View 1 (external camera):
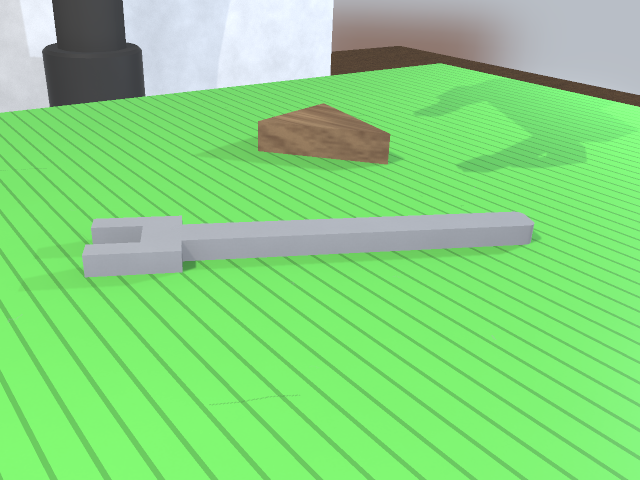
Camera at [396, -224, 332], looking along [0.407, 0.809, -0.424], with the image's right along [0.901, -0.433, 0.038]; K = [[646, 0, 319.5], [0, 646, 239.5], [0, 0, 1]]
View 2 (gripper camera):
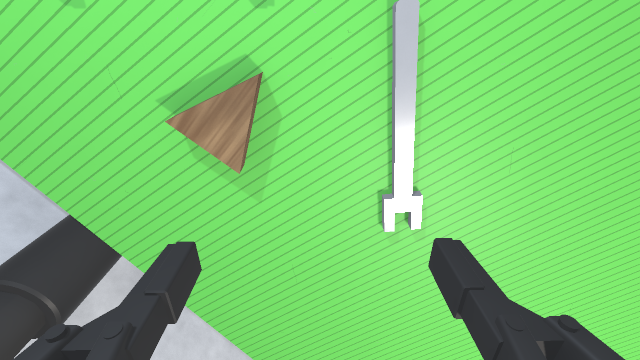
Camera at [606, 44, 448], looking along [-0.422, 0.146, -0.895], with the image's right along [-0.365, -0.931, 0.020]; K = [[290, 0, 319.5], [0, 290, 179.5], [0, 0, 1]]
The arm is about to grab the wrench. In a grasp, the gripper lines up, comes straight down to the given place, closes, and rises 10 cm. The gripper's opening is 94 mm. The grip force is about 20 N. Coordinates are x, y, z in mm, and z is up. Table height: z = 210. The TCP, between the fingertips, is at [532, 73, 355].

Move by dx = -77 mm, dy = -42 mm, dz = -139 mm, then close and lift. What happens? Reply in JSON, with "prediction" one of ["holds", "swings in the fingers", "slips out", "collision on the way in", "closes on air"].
{"prediction": "holds"}

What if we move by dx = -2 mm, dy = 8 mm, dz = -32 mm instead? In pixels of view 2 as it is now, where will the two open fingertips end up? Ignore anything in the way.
[208, 220] and [392, 218]

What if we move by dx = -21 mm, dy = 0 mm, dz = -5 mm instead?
[228, 281] and [435, 278]

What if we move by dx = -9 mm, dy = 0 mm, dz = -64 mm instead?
[243, 194] and [395, 193]
